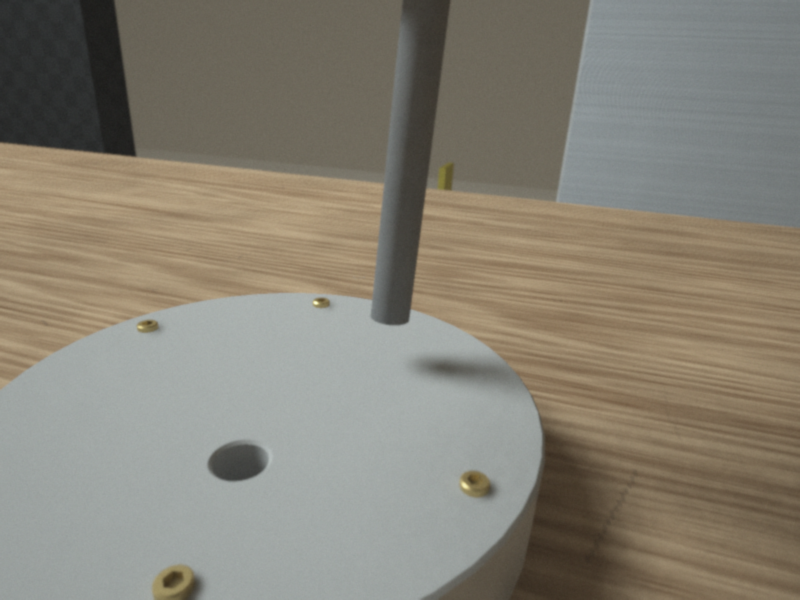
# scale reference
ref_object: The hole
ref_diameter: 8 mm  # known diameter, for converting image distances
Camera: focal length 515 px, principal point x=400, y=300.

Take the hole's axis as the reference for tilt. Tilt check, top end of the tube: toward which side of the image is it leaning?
Right
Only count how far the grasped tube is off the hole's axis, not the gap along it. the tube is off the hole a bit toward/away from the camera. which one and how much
away, 27 mm
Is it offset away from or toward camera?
Away
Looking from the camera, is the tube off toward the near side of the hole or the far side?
Far side
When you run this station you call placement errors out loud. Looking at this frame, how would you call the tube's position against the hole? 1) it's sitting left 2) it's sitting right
2
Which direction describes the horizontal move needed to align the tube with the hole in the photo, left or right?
Left
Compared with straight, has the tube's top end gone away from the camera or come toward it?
Away
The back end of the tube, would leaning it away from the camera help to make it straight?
No
